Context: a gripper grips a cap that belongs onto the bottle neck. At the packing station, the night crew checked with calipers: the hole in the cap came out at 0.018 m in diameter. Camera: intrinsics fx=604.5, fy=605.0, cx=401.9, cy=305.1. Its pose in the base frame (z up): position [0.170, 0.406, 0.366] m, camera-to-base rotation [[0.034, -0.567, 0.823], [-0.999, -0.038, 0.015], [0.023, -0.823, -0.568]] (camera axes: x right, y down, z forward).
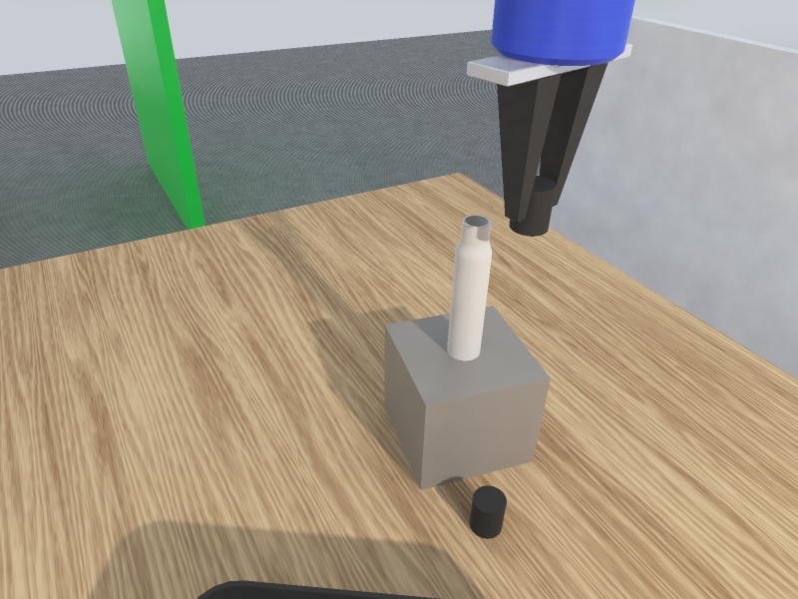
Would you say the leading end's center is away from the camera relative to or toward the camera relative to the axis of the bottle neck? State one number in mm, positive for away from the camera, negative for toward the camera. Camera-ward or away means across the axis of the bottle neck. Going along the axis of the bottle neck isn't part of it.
-22.9

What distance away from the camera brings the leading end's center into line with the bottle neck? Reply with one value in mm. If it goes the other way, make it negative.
+22.9

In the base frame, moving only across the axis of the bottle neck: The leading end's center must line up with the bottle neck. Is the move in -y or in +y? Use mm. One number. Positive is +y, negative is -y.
+25.9

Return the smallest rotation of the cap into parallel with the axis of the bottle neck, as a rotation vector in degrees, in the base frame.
[0, 0, 0]

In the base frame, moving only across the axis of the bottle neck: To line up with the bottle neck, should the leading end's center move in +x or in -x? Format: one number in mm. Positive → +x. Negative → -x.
+27.3

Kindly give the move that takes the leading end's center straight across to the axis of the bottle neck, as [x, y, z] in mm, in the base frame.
[27.3, 25.9, 0.0]

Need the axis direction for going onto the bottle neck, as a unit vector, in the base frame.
[0.00, 0.00, -1.00]

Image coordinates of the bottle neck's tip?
[476, 220]

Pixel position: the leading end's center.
[528, 227]

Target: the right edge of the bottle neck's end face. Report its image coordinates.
[491, 222]

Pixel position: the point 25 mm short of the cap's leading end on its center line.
[535, 185]

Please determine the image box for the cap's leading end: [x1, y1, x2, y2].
[509, 218, 548, 236]

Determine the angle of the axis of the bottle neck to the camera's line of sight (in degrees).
64 degrees

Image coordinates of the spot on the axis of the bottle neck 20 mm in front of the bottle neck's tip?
[479, 190]

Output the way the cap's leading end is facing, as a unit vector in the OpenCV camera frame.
[-0.02, 0.82, 0.57]

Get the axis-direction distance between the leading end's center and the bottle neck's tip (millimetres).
10.7 mm

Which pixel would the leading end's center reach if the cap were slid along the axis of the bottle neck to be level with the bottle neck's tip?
[525, 244]
